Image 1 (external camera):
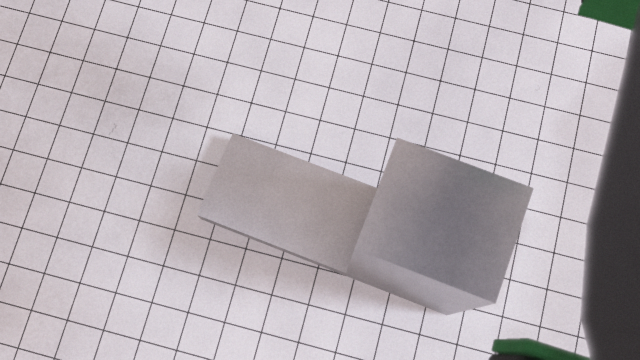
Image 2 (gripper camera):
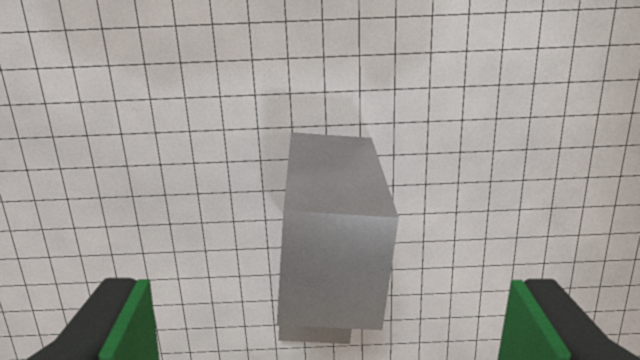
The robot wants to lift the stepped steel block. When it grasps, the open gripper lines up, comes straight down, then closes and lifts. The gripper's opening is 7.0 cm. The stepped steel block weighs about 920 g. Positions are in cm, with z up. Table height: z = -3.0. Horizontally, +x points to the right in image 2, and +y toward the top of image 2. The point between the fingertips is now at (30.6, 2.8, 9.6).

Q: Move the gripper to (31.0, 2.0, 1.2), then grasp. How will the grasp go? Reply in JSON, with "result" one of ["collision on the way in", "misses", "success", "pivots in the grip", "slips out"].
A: {"result": "success"}
